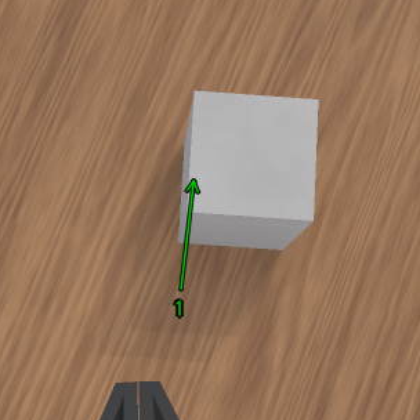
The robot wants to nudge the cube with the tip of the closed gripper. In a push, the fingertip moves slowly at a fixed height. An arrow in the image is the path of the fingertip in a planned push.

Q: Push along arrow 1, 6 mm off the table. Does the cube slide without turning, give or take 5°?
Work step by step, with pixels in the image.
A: The push goes from (181, 289) to (193, 180).
In the image, it goes mostly up.
The center of mass is at (242, 177). Projected to the push's height, it's at (235, 191).
The push's line passes left of the center of mass.
Pushing up, left of the center of mass, turns it clockwise.
Answer: No
